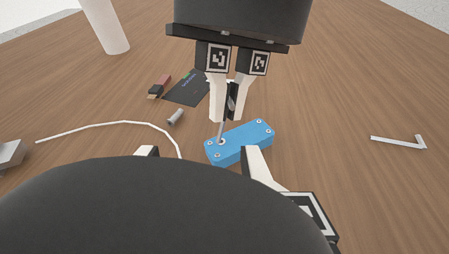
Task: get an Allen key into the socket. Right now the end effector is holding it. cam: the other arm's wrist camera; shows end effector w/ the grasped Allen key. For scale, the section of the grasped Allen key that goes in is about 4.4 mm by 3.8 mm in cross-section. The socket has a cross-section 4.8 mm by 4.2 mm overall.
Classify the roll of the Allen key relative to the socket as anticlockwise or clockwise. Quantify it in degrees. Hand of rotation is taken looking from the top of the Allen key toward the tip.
Hard to tell from this view: somewhere between 74° clockwise and 12° clockwise. A closer look or another angle would help.

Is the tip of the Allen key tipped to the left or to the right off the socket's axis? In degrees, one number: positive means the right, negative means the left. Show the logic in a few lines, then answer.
Tip at [217, 142]
30 mm back along its center line: [225, 113]
If it were straight, that would be at [214, 117]
The difference has a component of 11.5 px to the right
At about 1.3 px/mm, that's 11.5 / 1.3 = 8.8 mm
Its top leans asin(8.8 / 30) = 17° that way, so its tip points to the left
Answer: -17

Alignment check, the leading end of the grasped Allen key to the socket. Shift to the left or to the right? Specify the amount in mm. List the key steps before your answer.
Tip at [217, 142], socket at [221, 141]
Gap along the axis ≈ 4.6 mm
Pushed straight in, it lands at [218, 145]
Its miss has a component of 3.3 px to the left
Scale that way ≈ 1.11 px/mm
Offset = 3.3 / 1.11 = 3.0 mm
Answer: 3.0 mm right

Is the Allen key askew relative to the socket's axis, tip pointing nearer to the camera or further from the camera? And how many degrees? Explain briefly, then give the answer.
Tip at [217, 142]
30 mm back along its center line: [225, 113]
If it were straight, that would be at [214, 117]
The difference has a component of 5.5 px further from the camera
At about 0.89 px/mm, that's 5.5 / 0.89 = 6.2 mm
Its top leans asin(6.2 / 30) = 12° that way, so its tip points nearer to the camera
Answer: 12° nearer

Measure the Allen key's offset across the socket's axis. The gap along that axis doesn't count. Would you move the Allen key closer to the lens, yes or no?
No

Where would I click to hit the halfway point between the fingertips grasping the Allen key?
[225, 118]

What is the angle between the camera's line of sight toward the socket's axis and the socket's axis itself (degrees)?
39
